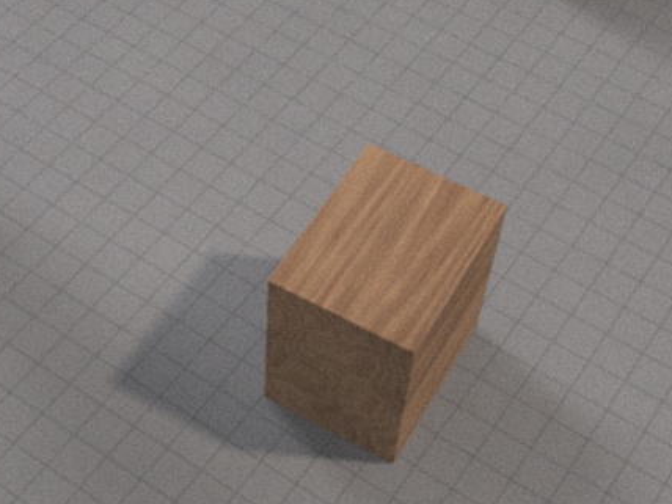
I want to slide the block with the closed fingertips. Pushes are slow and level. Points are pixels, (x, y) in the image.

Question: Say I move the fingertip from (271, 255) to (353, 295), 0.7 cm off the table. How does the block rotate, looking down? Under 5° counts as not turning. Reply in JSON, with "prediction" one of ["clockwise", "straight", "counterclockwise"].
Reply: {"prediction": "clockwise"}
